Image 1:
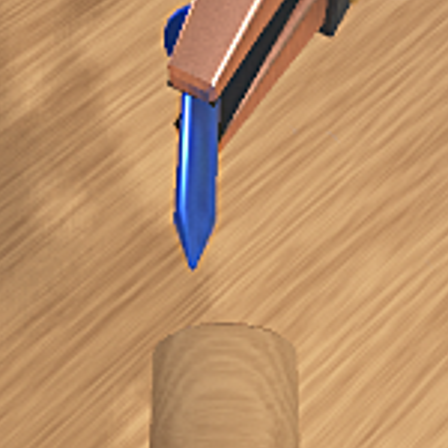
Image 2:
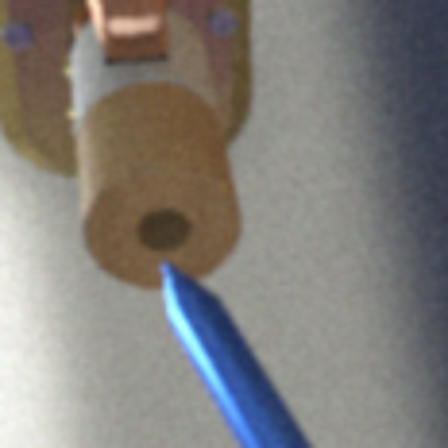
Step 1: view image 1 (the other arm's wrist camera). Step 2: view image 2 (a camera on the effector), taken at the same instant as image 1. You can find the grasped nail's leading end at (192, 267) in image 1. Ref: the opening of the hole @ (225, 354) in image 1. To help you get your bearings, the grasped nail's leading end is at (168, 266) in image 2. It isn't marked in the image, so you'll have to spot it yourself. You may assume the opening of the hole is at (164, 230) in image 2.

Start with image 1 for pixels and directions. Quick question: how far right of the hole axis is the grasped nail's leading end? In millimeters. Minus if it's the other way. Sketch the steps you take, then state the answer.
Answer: Tip at (192, 267), hole at (225, 354)
Gap along the axis ≈ 12.1 mm
Pushed straight in, it lands at (190, 352)
Its miss has a component of 34.9 px left
Scale that way ≈ 8.12 px/mm
Offset = 34.9 / 8.12 = 4.3 mm
So: -4.3
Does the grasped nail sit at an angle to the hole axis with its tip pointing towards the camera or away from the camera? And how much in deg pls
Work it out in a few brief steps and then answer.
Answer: Tip at (192, 267)
30 mm back along its center line: (199, 119)
If it were straight, that would be at (197, 81)
The difference has a component of 32.6 px away from the camera
At about 4.42 px/mm, that's 32.6 / 4.42 = 7.4 mm
Its back end leans asin(7.4 / 30) = 14° that way, so its tip points towards the camera
So: towards, 14°
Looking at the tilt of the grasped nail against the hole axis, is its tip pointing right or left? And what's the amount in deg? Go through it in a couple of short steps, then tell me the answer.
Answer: Tip at (192, 267)
30 mm back along its center line: (199, 119)
If it were straight, that would be at (197, 81)
The difference has a component of 2.3 px right
At about 6.99 px/mm, that's 2.3 / 6.99 = 0.3 mm
Its back end leans asin(0.3 / 30) = 1° that way, so its tip points left
So: left, 1°
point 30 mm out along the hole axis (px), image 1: (227, 154)
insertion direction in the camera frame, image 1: [0.00, 0.89, -0.45]
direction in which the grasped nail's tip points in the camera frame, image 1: [0.00, 0.75, -0.66]
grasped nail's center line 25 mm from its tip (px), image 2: (259, 419)
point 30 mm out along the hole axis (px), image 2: (191, 413)
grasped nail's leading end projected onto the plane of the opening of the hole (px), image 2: (158, 200)
